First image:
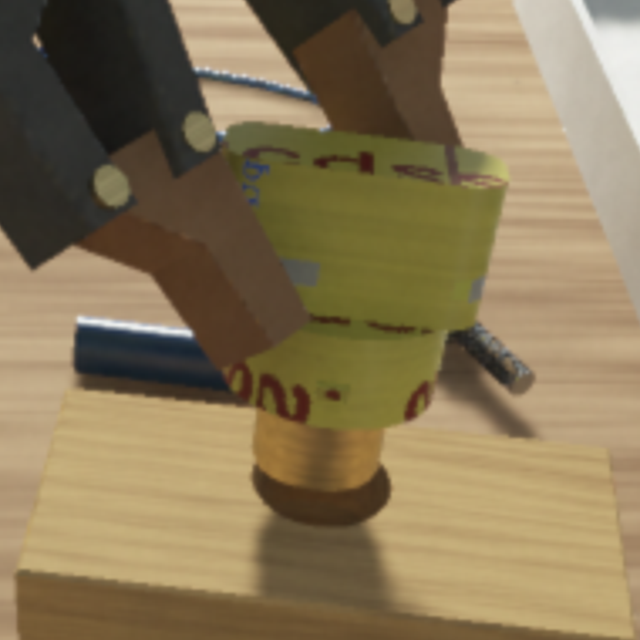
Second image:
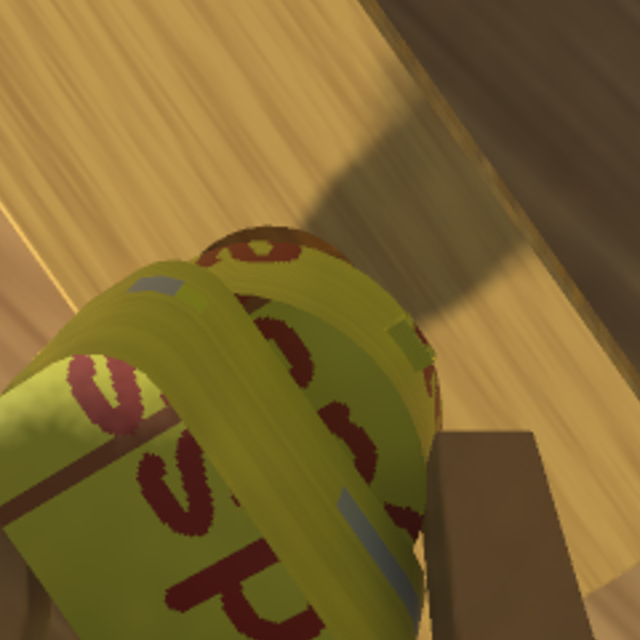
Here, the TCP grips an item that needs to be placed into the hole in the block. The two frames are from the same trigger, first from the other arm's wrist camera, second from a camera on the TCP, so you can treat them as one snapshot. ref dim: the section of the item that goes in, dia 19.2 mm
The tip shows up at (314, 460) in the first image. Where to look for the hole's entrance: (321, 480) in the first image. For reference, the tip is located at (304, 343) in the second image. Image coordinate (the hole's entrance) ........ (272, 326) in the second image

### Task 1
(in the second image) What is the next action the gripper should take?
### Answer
Swing the item's back end 8.4° right and 6.4° closer to the camera, pivoting on its tip. Shift the item 3.5 mm left. Then slide it straight in.
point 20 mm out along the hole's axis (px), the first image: (339, 371)
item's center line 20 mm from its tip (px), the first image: (335, 333)
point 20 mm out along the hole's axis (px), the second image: (258, 396)
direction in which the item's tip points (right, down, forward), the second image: [0.25, -0.18, 0.95]
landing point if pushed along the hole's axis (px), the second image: (306, 324)
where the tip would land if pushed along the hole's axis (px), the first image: (309, 492)
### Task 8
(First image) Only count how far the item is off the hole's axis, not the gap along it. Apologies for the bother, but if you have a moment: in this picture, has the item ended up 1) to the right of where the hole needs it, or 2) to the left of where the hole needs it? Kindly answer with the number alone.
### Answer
2
